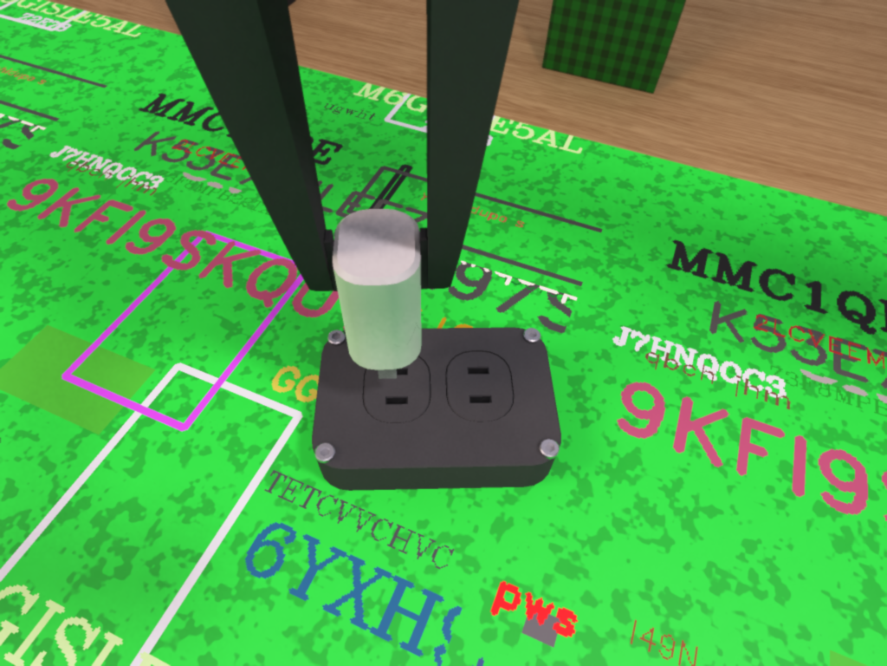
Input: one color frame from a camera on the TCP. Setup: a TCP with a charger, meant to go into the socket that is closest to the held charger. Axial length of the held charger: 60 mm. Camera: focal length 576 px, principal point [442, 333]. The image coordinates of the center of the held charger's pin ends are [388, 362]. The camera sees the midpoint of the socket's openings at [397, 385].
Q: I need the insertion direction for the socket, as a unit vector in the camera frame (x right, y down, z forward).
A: [-0.02, 0.60, 0.80]
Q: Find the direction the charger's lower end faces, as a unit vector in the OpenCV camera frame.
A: [-0.02, 0.60, 0.80]
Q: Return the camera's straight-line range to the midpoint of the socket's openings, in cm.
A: 21.8 cm
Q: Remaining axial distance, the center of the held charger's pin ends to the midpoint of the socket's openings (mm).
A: 12.2 mm
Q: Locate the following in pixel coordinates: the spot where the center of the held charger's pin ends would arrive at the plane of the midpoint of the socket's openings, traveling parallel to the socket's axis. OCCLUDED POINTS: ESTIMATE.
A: [389, 380]
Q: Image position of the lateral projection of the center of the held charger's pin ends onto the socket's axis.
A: [395, 367]
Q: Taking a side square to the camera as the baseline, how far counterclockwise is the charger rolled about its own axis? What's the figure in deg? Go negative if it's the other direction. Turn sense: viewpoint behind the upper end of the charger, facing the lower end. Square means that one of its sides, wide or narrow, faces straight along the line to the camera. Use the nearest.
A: -5
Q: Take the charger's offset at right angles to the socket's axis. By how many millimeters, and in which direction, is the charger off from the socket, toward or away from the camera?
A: 2.5 mm away from the camera
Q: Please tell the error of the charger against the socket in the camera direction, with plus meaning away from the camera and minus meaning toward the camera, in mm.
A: +2.5 mm
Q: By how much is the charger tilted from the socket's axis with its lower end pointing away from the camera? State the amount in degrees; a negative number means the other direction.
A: 0
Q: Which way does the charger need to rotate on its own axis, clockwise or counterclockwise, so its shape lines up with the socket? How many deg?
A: 1° clockwise
